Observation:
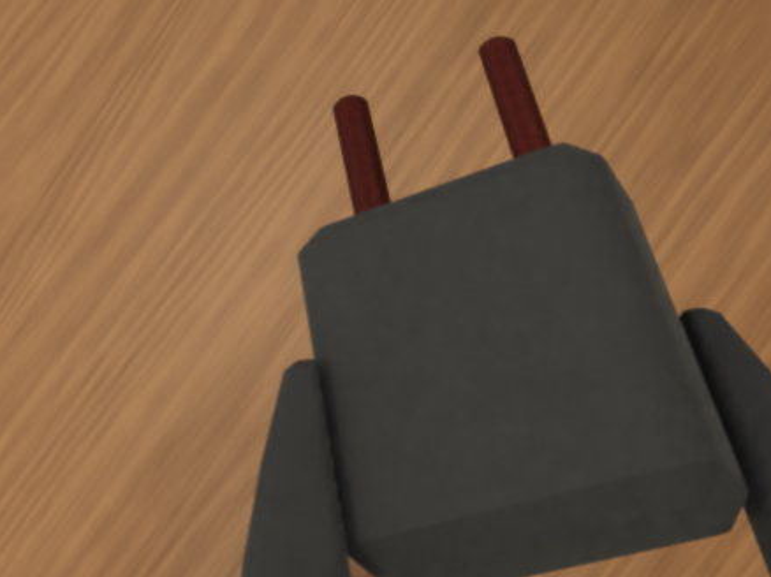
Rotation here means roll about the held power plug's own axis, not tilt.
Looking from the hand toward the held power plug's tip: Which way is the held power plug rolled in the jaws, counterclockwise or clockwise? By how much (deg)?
26.6° counterclockwise
